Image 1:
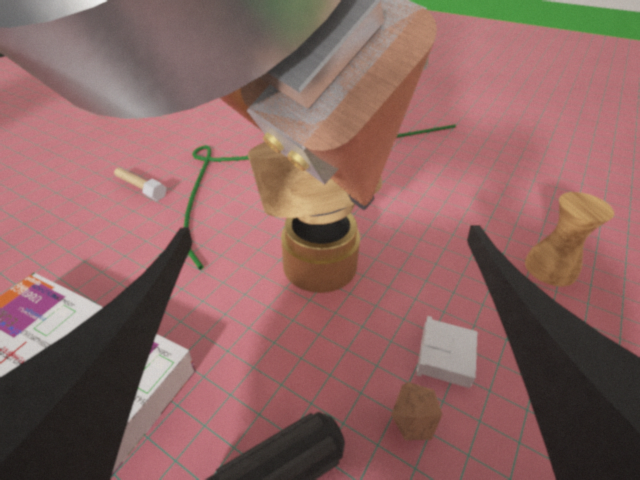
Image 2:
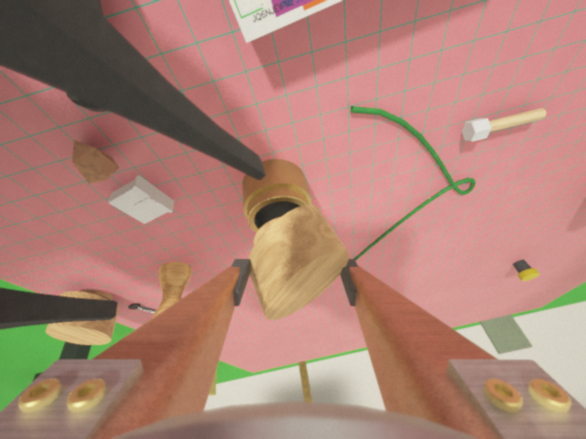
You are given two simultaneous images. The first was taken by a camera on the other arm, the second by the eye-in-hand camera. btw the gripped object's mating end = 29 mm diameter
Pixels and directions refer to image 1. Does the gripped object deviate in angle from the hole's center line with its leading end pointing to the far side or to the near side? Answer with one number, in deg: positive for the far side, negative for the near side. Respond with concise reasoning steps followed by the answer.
If it were straight, the gripped object would be seen about 53° from end-on
It's seen about 62° from end-on
Its tail end leans 62 - 53 = 9° to the far side, so its leading end points to the near side
Answer: -9

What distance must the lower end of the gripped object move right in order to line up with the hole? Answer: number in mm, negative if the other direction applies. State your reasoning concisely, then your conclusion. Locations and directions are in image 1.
Leading end at [325, 209], hole at [320, 224]
Gap along the axis ≈ 10.4 mm
Pushed straight in, it lands at [324, 225]
Its miss has a component of 4.0 px right
Scale that way ≈ 2.02 px/mm
Offset = 4.0 / 2.02 = 2.0 mm
Answer: -2.0
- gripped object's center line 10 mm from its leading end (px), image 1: [321, 190]
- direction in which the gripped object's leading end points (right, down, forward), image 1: [0.18, 0.83, 0.52]
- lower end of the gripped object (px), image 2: [278, 234]
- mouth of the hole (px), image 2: [279, 218]
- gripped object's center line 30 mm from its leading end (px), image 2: [301, 280]
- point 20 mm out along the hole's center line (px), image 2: [284, 248]
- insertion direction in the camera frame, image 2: [-0.16, -0.77, 0.61]
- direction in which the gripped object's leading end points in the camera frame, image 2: [-0.41, -0.71, 0.58]
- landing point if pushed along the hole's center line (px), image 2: [275, 219]

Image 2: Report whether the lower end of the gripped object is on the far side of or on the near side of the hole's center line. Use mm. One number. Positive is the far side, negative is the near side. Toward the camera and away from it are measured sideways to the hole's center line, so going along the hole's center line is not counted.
0.3

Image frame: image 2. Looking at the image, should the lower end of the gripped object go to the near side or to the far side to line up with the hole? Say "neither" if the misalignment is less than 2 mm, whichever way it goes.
neither

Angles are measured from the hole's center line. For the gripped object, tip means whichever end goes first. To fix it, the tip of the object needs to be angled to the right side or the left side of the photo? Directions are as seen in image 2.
It needs to be angled to the right side.

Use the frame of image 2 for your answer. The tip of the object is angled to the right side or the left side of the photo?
It is angled to the left side.
